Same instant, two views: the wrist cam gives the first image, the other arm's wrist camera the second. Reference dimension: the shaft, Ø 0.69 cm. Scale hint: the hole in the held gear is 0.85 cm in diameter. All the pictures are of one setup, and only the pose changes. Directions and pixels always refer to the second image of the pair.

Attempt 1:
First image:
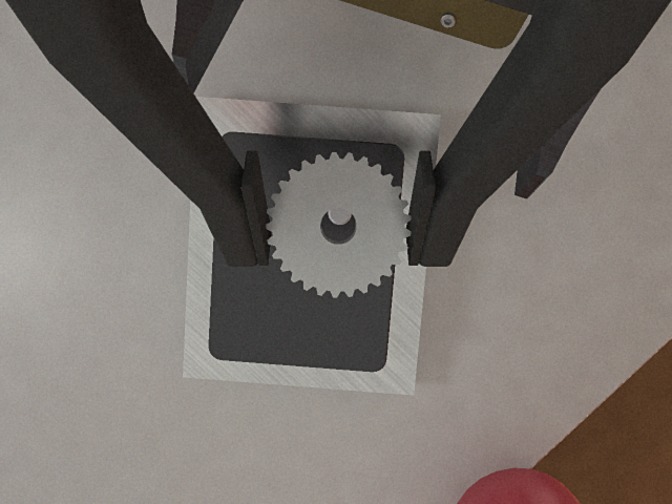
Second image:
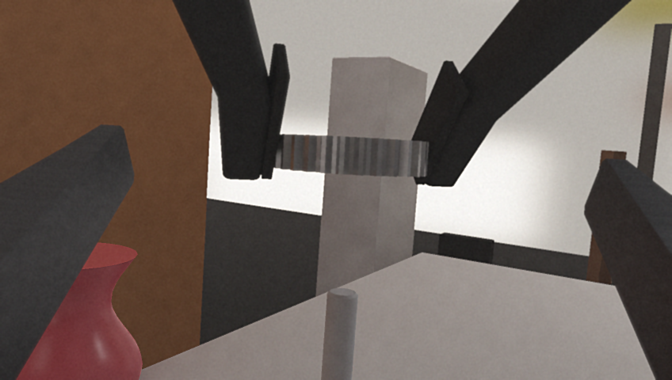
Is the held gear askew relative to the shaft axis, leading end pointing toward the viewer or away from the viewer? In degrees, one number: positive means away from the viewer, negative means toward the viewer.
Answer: -1
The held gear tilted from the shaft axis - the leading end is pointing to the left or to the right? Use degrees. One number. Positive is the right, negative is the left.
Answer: 1
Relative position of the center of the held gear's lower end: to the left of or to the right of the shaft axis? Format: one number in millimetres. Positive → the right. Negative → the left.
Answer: -0.5
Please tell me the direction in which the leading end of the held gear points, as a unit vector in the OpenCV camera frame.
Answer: [-0.05, 1.00, 0.08]

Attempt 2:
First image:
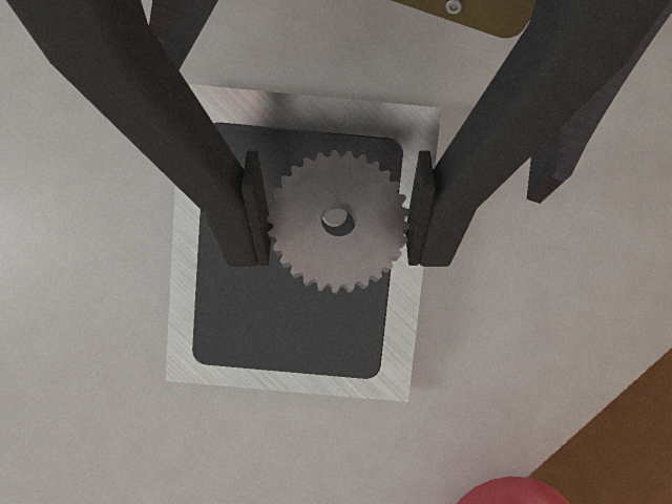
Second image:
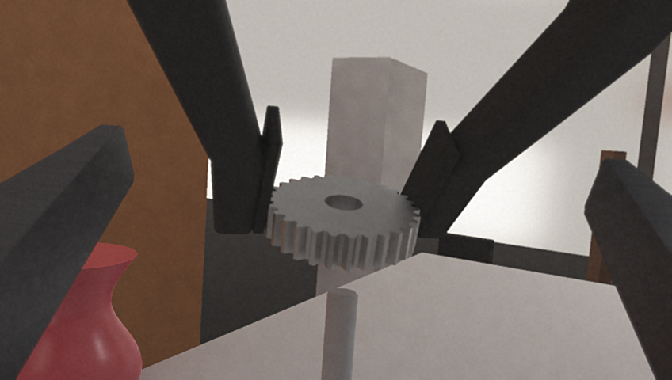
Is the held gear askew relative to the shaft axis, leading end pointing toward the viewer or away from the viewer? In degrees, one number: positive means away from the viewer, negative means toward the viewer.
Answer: 16
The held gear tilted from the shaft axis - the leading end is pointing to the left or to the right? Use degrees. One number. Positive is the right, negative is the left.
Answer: -3
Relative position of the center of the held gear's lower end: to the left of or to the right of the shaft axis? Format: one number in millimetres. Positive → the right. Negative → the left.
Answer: -1.6
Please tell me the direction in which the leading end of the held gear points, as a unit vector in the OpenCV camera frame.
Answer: [-0.11, 0.92, 0.37]

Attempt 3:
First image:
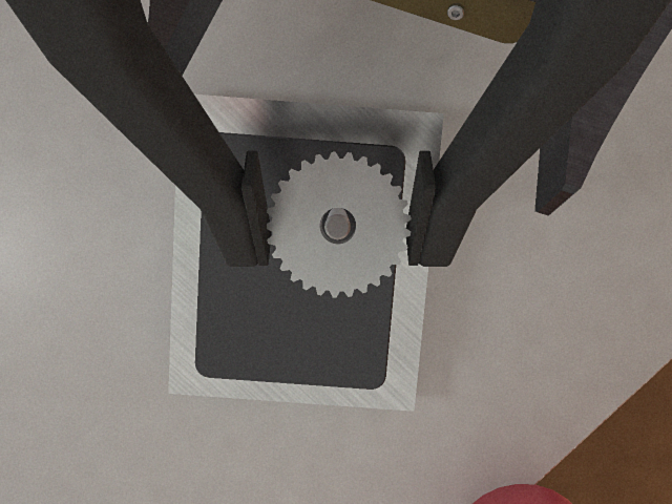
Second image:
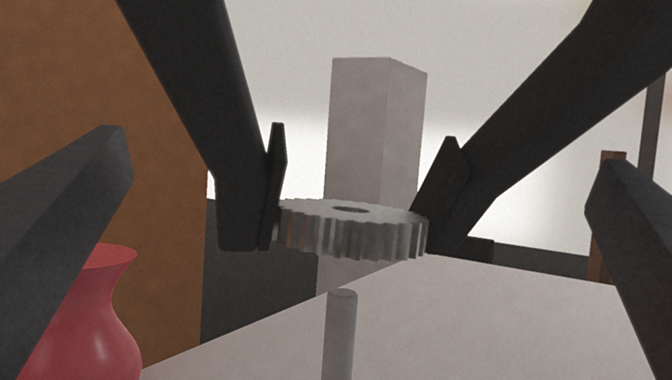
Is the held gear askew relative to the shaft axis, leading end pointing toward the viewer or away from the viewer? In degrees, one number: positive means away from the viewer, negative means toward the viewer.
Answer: 0
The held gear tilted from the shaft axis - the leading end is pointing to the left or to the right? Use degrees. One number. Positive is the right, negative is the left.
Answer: -2
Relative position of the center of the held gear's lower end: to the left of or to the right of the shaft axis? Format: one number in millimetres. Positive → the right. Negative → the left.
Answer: 0.1
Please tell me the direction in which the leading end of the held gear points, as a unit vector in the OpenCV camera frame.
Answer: [-0.11, 0.99, 0.09]

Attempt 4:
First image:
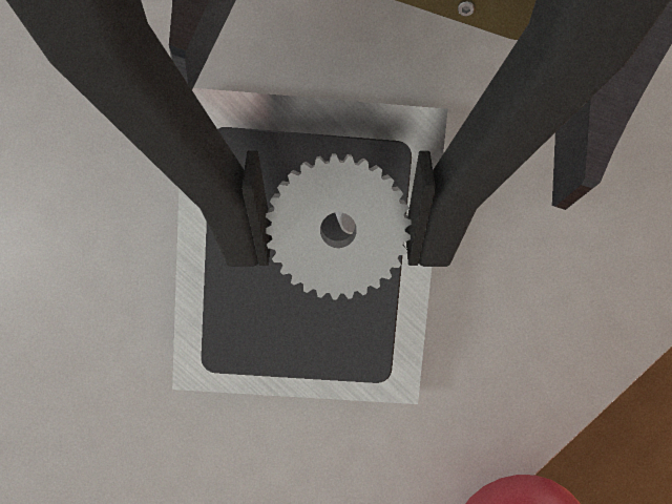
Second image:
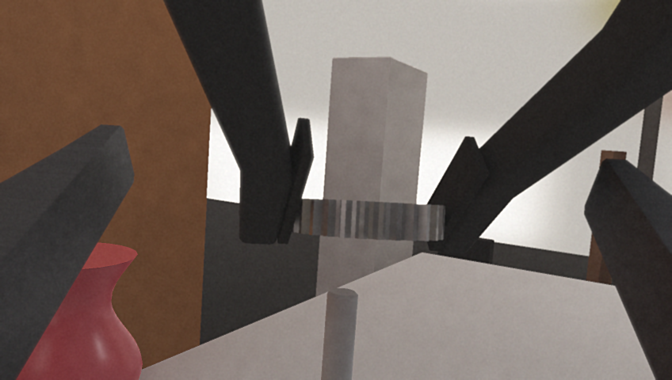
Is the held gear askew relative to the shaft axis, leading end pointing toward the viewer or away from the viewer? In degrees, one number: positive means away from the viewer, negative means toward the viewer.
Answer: -7
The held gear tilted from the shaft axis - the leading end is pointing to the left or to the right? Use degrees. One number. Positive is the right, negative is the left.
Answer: 1
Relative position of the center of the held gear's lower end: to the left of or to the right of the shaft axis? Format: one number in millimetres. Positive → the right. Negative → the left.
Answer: 4.1
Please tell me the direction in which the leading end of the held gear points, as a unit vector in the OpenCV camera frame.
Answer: [-0.05, 1.00, -0.03]

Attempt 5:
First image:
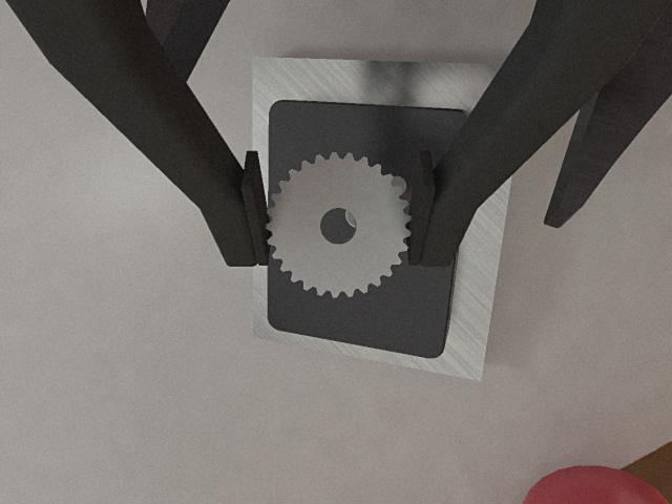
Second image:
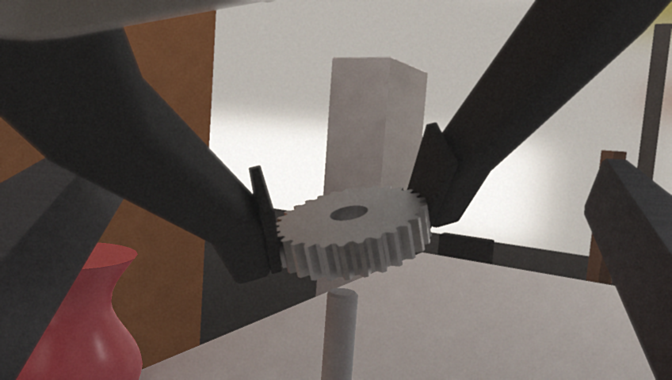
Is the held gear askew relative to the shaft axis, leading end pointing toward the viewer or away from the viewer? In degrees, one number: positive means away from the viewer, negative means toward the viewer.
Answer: 14
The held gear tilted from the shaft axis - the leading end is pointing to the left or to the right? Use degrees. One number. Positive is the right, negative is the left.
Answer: 14
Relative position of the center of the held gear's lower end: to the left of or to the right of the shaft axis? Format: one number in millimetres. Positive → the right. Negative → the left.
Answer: 1.8
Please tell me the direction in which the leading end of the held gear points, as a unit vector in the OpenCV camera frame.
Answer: [0.18, 0.93, 0.31]

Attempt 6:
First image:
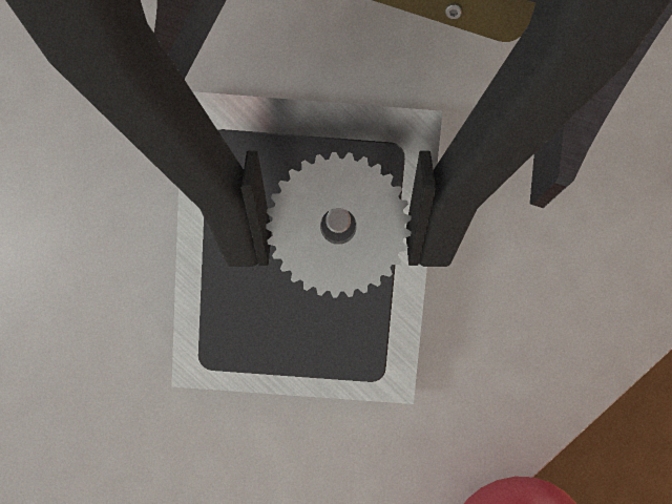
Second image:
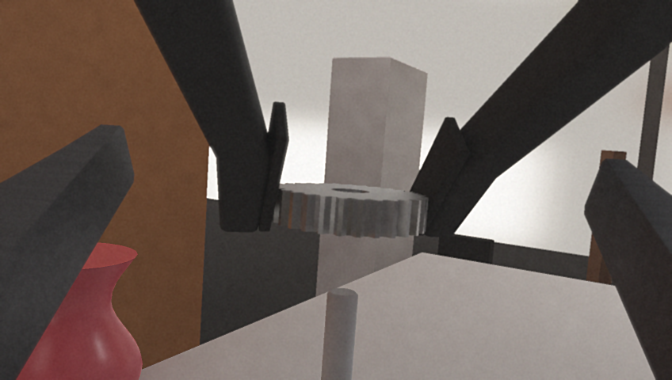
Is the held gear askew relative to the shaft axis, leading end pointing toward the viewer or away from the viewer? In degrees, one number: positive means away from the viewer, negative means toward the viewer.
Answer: 0
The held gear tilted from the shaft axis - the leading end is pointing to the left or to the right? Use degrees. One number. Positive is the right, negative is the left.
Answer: 0
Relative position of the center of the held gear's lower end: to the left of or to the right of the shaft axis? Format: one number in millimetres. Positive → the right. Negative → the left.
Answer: 0.0
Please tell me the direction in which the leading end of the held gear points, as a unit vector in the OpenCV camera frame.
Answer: [-0.07, 0.99, 0.09]
